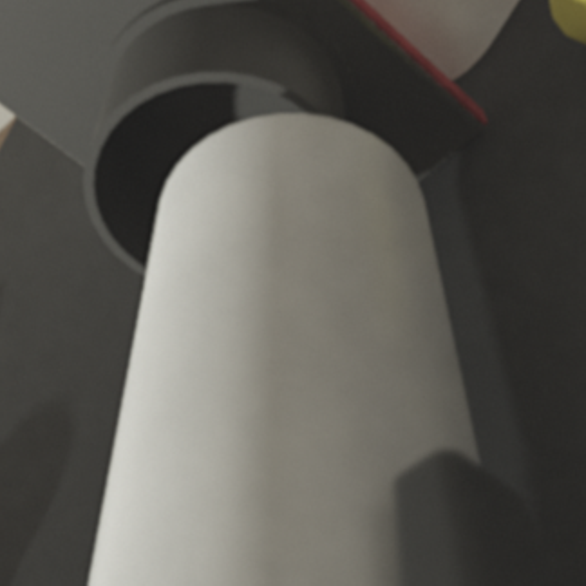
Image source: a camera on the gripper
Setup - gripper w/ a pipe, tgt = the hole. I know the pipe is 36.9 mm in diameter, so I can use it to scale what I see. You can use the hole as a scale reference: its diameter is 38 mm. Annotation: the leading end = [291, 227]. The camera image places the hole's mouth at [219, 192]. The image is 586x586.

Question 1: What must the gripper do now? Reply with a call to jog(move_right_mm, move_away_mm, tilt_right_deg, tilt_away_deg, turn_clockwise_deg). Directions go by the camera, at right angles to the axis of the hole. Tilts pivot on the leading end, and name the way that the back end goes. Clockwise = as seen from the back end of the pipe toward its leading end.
jog(-10.6, 3.0, 1, -1, 0)
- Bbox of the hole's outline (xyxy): [93, 82, 343, 288]
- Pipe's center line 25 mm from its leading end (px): [293, 362]
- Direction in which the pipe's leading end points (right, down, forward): [0.02, -0.51, 0.86]
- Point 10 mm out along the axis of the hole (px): [216, 232]
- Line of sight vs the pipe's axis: 38°
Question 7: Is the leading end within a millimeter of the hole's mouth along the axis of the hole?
No
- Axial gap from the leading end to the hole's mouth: 12.4 mm
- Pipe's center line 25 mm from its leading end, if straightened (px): [297, 358]
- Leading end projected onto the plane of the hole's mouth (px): [289, 176]
